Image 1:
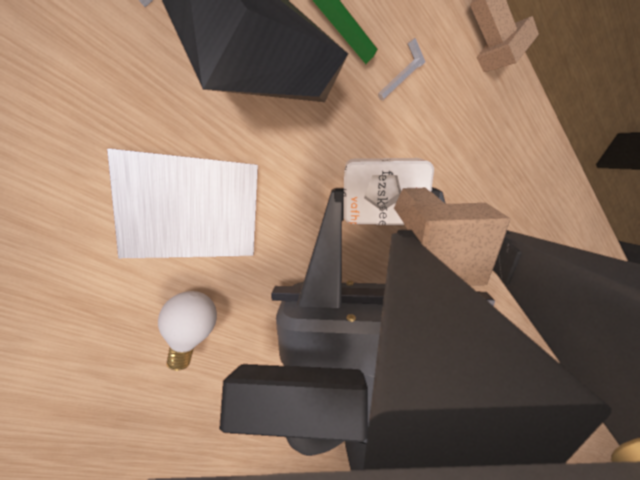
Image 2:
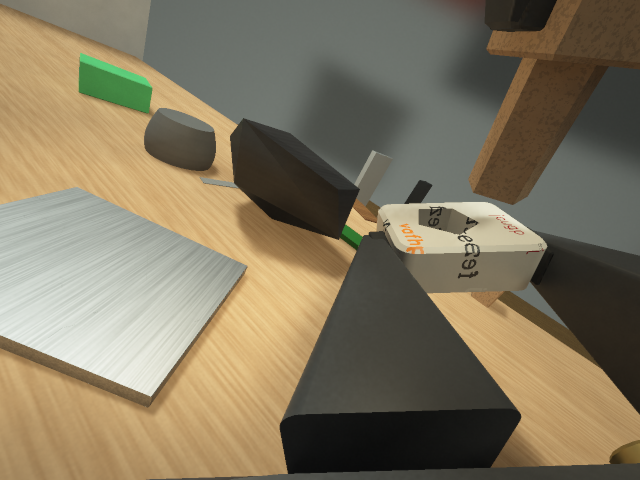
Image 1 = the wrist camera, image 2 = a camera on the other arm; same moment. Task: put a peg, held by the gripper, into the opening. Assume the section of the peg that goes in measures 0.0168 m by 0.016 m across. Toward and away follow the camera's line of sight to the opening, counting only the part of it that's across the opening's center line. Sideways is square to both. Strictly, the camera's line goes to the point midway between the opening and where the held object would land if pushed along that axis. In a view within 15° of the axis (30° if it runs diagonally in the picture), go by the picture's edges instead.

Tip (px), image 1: [411, 202]
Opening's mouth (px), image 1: [383, 191]
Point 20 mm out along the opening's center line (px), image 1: [389, 202]
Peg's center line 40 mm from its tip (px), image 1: [450, 245]
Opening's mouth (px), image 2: [445, 219]
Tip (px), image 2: [495, 190]
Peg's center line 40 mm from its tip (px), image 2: [587, 18]
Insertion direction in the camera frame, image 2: [0.02, 0.86, 0.52]
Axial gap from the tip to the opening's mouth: 10.7 mm
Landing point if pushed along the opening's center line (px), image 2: [484, 221]
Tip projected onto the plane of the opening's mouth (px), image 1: [407, 196]
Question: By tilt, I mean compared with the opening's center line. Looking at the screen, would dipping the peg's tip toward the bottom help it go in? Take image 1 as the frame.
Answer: Yes
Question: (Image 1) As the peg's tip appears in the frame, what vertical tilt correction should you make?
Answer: Tip tilted down
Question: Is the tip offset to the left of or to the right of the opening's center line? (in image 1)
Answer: Right
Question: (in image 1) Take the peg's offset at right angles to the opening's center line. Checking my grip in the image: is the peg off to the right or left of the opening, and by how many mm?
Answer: Right, 11.8 mm
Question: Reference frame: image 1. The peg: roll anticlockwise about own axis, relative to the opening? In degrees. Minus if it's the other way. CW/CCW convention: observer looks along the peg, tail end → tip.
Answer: 0
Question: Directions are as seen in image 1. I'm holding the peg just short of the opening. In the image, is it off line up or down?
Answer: down
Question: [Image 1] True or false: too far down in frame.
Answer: True
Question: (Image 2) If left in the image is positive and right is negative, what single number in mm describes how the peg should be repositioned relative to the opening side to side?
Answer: +11.4 mm
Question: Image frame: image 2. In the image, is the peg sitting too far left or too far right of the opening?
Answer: Right
